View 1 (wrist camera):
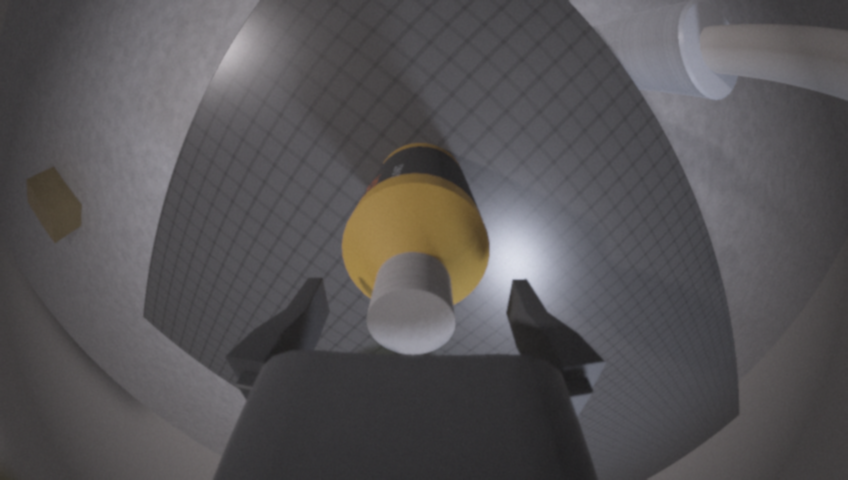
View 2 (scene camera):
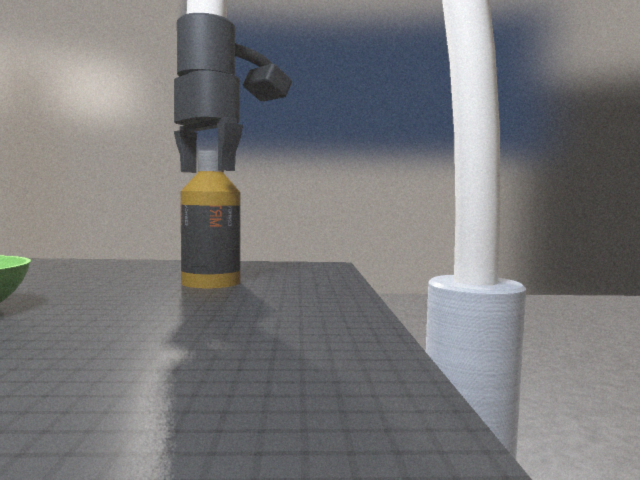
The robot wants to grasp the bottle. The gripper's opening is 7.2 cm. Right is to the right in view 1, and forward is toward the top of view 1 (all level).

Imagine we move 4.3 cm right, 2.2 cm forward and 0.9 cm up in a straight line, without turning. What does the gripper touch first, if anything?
The bottle
